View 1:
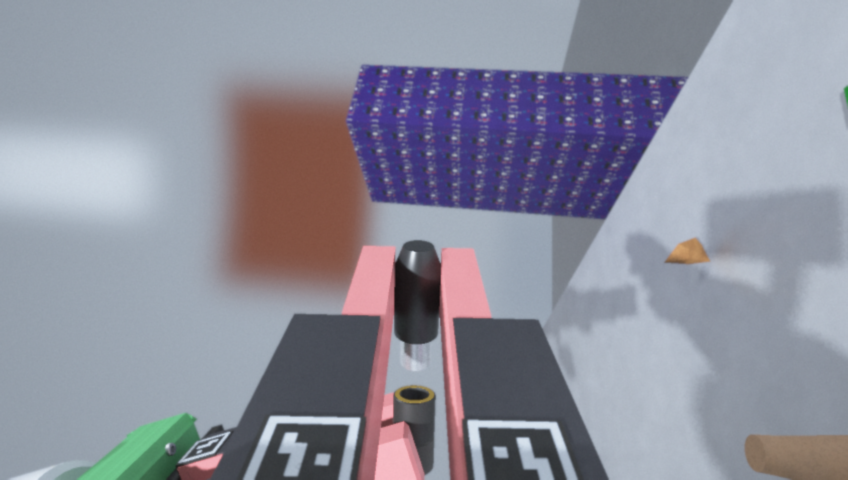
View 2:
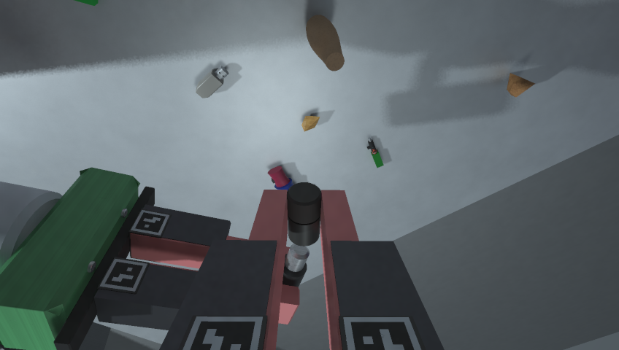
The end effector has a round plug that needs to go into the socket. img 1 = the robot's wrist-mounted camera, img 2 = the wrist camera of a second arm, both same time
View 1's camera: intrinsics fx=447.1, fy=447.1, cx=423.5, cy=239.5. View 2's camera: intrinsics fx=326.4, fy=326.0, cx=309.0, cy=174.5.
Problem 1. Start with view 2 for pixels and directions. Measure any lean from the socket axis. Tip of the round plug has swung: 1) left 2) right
2

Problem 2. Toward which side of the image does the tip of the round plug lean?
Right

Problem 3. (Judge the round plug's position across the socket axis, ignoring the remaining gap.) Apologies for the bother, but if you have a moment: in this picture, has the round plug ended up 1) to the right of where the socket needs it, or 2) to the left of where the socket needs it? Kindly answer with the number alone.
2
